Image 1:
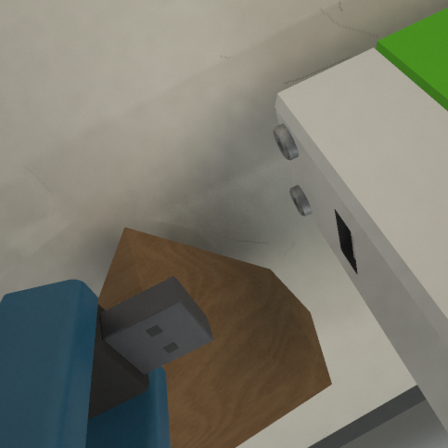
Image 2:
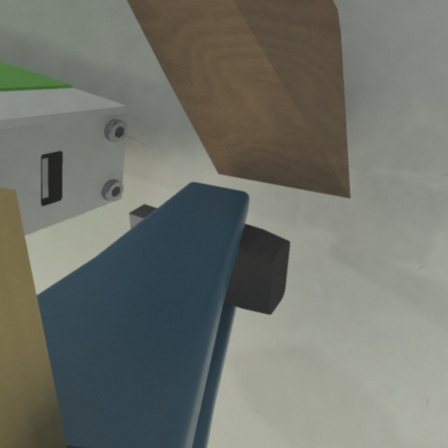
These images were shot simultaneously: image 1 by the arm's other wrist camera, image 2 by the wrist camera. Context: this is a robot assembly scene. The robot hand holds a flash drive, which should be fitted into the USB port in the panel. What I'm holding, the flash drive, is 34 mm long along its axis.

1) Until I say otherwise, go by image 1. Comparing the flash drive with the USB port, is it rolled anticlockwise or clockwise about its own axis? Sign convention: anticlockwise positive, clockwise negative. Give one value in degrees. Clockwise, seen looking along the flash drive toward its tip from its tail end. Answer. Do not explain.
8
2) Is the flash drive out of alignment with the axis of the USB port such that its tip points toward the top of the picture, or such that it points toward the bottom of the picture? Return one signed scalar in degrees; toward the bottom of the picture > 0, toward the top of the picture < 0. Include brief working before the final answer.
Tip at [195, 308]
10 mm back along its center line: [133, 339]
If it were straight, that would be at [132, 337]
The difference has a component of 2.0 px toward the bottom of the picture
At about 7.22 px/mm, that's 2.0 / 7.22 = 0.3 mm
Its tail end leans asin(0.3 / 10) = 2° that way, so its tip points toward the top of the picture
=> -2
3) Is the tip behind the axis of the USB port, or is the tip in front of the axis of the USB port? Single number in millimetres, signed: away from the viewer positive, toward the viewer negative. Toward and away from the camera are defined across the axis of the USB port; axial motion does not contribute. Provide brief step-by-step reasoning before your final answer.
Image 1: tip at [195, 308], USB port at [346, 243]
Image 2: tip at [138, 231], USB port at [51, 178]
Let g be the gap along the axis, d the offset away from image 1's camera, and s the offset downward in image 1
s ≈ -0.6 mm
In image 1 it looks 23.1 mm out along the axis: 0.98 g + 0.19 d = 23.1
In image 2 it looks 4.0 mm across the axis (down is positive): -0.99 d + 0.1 s = 4.0
Solving: g = 24.4 mm, d = -4.1 mm
=> -4.1
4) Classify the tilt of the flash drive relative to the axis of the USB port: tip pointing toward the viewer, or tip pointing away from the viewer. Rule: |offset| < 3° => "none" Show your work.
Tip at [195, 308]
10 mm back along its center line: [133, 339]
If it were straight, that would be at [132, 337]
The difference has a component of 0.9 px away from the viewer
At about 2.06 px/mm, that's 0.9 / 2.06 = 0.4 mm
Its tail end leans asin(0.4 / 10) = 2° that way, so its tip points toward the viewer
=> none
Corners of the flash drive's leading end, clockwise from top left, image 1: [174, 274], [206, 315], [214, 340], [181, 300]
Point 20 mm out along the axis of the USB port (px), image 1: [226, 298]
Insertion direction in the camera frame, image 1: [0.90, -0.43, -0.02]
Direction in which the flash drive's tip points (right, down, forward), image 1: [0.89, -0.46, -0.06]
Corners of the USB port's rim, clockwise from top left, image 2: [40, 154], [62, 150], [62, 200], [41, 207]
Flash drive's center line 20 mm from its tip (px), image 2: [220, 258]
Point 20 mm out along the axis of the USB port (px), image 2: [127, 206]
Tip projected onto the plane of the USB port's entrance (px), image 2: [46, 195]
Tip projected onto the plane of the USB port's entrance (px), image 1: [349, 236]
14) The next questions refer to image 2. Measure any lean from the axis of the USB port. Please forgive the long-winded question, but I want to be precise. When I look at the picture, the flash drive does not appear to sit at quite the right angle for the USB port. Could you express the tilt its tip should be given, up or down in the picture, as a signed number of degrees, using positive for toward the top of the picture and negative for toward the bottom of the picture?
+2°
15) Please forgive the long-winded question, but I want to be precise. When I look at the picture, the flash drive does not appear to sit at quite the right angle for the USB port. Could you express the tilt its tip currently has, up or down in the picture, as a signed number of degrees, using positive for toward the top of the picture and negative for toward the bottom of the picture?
-2°
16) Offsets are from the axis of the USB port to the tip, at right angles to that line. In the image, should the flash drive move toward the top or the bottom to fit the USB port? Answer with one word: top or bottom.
top
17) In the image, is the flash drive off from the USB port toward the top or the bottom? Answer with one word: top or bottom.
bottom
